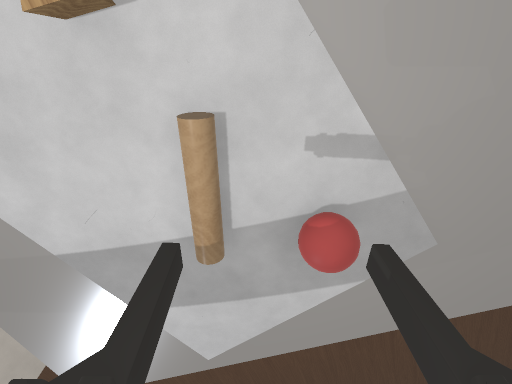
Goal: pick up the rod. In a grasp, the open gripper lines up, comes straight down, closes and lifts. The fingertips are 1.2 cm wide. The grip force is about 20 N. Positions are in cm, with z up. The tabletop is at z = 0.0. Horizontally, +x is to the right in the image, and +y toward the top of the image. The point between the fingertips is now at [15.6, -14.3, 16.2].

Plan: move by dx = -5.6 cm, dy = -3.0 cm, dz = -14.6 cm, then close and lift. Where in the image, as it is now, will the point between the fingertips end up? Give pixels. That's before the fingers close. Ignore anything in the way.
[202, 175]

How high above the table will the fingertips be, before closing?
1.6 cm

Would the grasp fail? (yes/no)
no
